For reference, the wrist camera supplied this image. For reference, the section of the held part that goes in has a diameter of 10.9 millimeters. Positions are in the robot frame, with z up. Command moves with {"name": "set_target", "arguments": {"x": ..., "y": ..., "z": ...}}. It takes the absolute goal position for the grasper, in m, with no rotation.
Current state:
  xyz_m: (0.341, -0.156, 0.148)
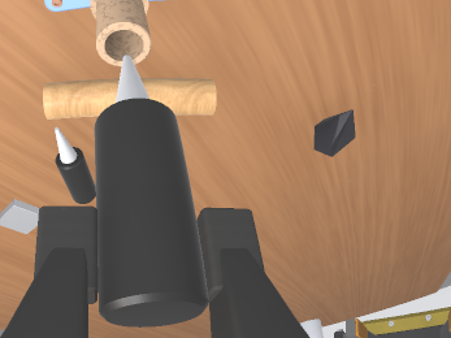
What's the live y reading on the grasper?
-0.156 m
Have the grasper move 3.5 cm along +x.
{"name": "set_target", "arguments": {"x": 0.376, "y": -0.156, "z": 0.148}}
